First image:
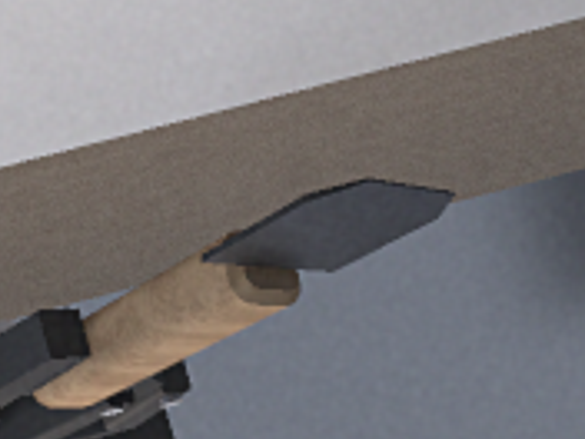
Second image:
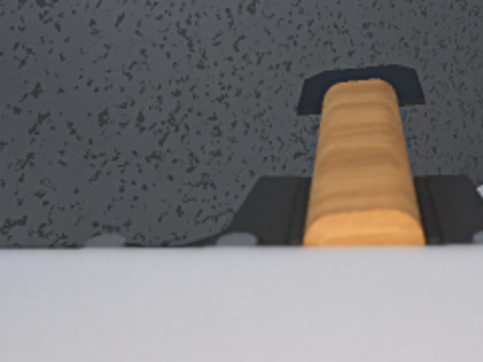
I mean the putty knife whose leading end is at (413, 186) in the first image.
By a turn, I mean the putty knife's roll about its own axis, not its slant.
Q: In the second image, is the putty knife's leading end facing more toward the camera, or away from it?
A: away
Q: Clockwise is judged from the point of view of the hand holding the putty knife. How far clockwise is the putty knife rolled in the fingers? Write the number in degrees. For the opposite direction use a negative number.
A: -5
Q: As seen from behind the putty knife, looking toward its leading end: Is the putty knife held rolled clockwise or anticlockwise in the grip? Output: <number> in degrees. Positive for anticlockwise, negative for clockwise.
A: 5
